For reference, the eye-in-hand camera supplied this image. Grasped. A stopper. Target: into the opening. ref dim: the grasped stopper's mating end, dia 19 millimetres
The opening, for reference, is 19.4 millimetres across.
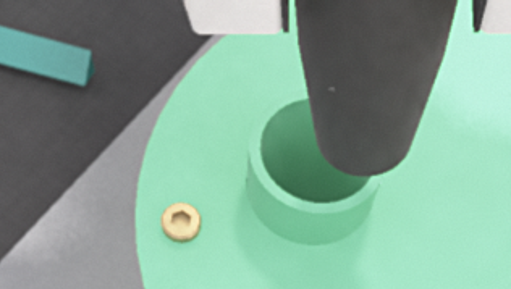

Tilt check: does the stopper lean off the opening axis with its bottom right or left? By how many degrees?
7 degrees right
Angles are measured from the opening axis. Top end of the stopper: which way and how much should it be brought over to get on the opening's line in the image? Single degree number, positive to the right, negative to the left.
7°
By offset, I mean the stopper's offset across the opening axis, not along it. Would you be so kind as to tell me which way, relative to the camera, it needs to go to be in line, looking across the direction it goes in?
Away from the camera
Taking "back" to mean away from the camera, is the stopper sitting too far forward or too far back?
too far forward
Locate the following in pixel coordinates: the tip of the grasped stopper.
(364, 133)
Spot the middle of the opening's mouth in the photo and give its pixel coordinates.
(318, 150)
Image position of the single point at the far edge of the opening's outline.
(332, 100)
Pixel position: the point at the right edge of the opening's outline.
(375, 165)
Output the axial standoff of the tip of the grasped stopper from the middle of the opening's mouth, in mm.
12
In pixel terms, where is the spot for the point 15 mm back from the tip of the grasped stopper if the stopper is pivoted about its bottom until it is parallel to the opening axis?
(383, 72)
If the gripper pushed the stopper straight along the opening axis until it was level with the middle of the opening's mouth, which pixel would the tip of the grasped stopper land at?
(352, 172)
